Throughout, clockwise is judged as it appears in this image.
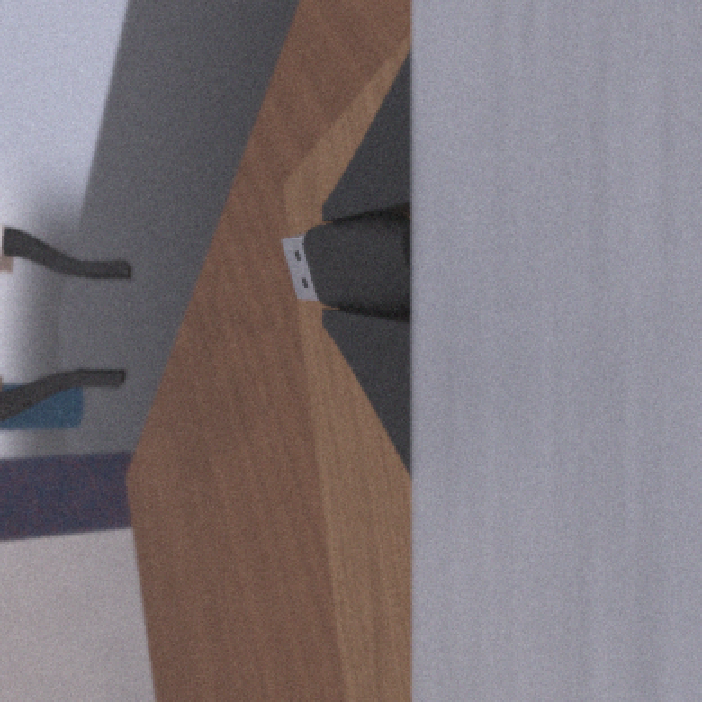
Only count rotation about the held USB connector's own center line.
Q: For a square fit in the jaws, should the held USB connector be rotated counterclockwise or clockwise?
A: clockwise
